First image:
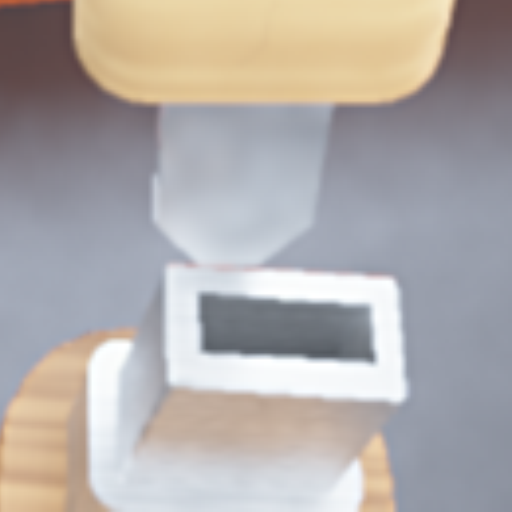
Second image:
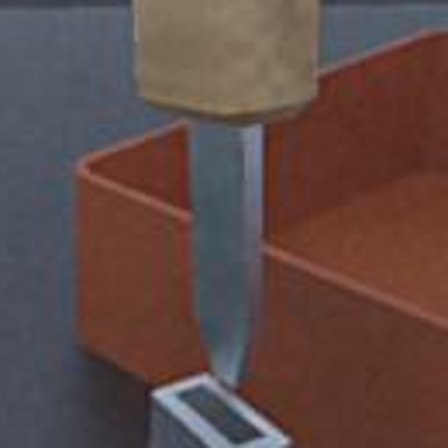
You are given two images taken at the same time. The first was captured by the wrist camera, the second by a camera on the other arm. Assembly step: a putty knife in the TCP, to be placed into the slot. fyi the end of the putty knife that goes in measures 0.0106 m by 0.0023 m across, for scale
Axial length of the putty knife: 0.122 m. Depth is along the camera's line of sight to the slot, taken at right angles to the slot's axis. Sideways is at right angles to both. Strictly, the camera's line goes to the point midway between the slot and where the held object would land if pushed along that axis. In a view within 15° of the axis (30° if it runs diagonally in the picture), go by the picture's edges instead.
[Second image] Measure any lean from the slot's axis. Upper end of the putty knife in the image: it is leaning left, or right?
left
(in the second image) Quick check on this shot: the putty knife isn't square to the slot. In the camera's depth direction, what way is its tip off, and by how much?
Toward the camera, 8.3°
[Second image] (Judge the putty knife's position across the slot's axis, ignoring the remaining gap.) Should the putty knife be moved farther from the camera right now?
No
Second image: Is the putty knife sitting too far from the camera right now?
Yes
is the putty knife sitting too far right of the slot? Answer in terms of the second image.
yes
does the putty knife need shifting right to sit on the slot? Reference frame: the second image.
no
